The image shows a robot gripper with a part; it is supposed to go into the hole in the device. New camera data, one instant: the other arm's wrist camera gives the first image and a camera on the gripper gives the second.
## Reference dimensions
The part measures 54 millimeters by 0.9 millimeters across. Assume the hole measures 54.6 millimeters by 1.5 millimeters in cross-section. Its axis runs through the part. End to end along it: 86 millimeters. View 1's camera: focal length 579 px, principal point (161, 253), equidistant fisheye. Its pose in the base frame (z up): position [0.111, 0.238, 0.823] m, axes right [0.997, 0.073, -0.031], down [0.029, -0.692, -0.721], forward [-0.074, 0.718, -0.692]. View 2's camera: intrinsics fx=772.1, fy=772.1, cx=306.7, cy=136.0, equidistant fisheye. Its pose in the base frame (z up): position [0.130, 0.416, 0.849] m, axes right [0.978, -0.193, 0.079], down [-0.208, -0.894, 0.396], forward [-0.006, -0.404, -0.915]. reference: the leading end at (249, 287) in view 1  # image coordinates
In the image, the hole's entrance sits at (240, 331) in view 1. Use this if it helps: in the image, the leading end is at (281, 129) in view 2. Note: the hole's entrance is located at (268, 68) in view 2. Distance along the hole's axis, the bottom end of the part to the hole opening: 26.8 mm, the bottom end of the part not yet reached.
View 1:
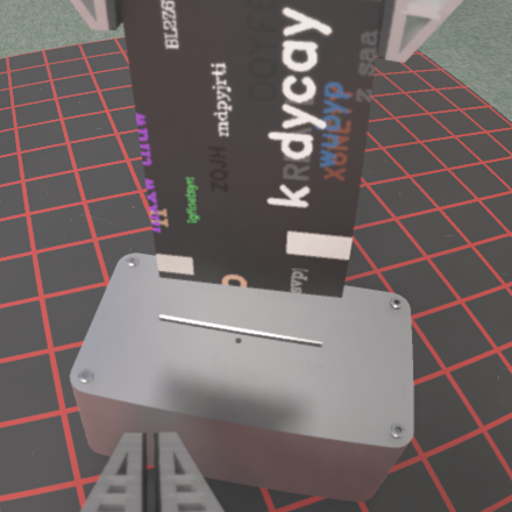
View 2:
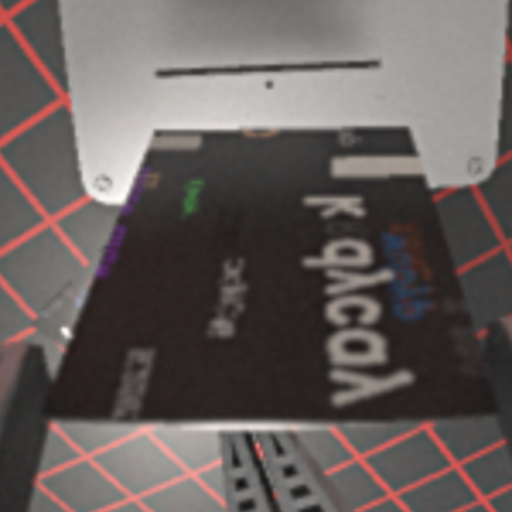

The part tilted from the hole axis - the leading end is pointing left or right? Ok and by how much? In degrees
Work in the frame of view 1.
4° right

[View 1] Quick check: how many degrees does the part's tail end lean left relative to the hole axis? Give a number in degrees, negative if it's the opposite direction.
4

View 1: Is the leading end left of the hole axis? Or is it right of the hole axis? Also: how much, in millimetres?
1.3 mm right

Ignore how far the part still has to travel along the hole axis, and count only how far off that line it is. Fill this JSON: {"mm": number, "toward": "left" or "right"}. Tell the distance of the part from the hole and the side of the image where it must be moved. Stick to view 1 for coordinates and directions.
{"mm": 1.3, "toward": "left"}

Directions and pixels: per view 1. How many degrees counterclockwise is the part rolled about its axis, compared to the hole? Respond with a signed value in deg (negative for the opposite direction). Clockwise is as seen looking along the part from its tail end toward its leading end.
0

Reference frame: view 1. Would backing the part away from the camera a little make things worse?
No

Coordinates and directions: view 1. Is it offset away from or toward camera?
Toward
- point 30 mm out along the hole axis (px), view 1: (247, 267)
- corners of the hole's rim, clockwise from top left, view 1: (163, 316), (319, 342), (319, 346), (161, 319)
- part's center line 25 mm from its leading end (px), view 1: (250, 221)
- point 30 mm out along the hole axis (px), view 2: (273, 115)
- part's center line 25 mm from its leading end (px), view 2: (278, 183)
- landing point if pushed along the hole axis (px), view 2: (276, 86)
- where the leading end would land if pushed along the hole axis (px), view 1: (242, 343)

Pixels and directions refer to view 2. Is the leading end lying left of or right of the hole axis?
right

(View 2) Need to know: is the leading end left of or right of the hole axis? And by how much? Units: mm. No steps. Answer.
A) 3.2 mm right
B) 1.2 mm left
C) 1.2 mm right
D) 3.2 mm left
C
